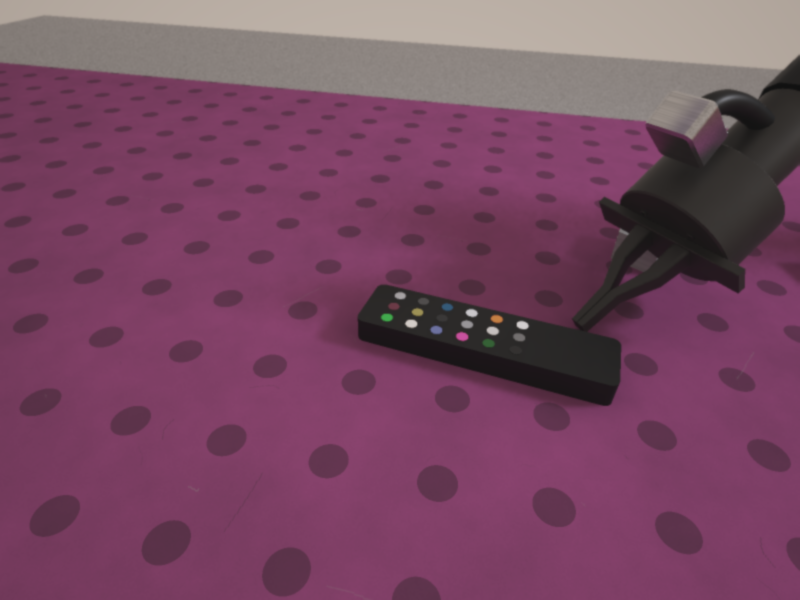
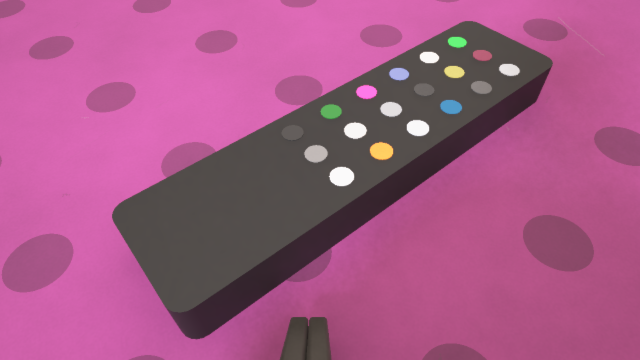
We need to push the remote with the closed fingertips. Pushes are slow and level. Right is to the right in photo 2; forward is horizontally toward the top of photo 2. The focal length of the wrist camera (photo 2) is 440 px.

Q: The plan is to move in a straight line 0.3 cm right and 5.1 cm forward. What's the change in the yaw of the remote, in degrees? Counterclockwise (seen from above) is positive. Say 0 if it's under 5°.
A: -16

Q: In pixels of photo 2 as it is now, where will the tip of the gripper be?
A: (320, 181)

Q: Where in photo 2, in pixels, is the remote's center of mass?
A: (363, 143)
